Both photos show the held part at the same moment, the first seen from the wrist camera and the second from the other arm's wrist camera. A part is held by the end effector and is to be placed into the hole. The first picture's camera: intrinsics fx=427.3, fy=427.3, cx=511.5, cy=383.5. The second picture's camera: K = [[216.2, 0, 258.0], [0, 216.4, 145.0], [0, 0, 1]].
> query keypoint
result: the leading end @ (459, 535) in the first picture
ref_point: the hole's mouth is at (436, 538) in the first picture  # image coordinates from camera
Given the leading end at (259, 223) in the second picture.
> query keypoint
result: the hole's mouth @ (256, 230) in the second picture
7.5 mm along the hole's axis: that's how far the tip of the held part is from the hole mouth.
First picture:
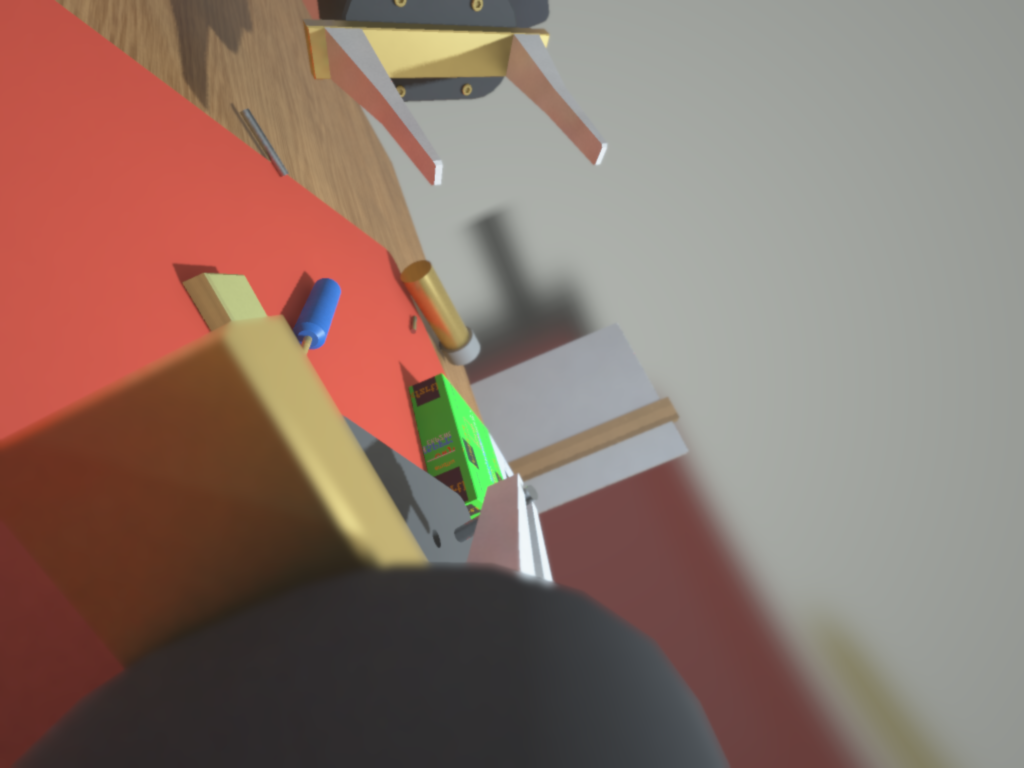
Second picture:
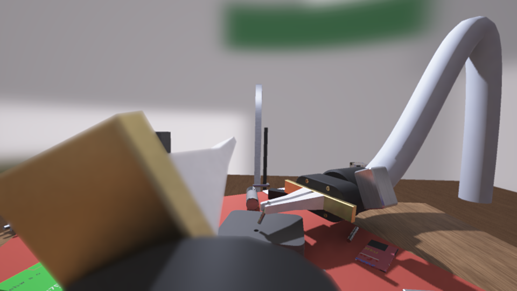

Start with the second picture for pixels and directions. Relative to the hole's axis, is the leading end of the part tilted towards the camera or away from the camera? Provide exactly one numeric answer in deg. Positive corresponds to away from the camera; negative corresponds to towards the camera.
4
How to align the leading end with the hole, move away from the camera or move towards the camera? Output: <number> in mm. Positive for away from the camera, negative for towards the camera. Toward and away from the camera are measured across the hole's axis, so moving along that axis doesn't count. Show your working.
The second picture: leading end at (259, 223), hole at (256, 230)
The first picture: leading end at (459, 535), hole at (436, 538)
Let g be the gap along the axis, d the offset away from the second picture's camera, and s the offset to the right in the second picture
s ≈ 2.8 mm
In the second picture it looks 7.5 mm out along the axis: 0.89 g + 0.45 d = 7.5
In the first picture it looks 1.5 mm across the axis (down is positive): 0.99 d - 0.13 s = 1.5
Solving: g = 7.5 mm, d = 1.9 mm
Final answer: -1.9
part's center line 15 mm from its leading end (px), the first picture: (499, 511)
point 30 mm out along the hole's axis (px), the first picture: (534, 498)
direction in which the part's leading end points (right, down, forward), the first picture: [-0.74, 0.54, 0.39]
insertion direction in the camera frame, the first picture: [-0.92, 0.39, 0.05]
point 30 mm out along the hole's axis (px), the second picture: (256, 203)
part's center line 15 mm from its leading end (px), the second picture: (264, 211)
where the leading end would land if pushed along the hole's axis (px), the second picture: (258, 229)
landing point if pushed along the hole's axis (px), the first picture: (434, 545)
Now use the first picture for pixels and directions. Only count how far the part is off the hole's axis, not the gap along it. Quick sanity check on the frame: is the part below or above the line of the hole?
Below
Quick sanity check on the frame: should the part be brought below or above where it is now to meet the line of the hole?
Above
